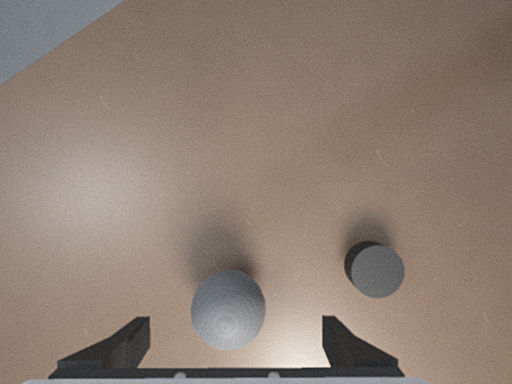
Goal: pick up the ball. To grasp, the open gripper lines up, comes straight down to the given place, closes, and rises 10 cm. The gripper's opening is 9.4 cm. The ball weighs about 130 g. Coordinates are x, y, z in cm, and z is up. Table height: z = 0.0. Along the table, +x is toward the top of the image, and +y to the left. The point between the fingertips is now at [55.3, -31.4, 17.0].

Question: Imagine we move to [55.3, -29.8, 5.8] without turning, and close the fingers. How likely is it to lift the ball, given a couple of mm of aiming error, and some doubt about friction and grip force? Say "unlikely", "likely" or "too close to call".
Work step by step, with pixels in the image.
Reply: Open fingertips: [174, 271] and [277, 270]
Their height above the table: 5.8 cm
Way in: clear.
Between the pads: nothing. They close 0.5 cm to the side of it.
Answer: unlikely

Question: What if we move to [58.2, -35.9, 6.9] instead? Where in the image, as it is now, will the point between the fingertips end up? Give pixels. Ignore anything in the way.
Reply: [293, 242]

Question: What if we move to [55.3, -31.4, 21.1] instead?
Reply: [230, 379]

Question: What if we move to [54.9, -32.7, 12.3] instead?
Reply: [259, 303]

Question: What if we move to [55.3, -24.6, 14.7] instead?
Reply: [128, 313]

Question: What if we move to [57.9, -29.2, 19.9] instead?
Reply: [184, 305]

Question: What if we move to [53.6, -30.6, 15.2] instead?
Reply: [225, 343]

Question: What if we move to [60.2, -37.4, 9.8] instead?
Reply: [318, 224]
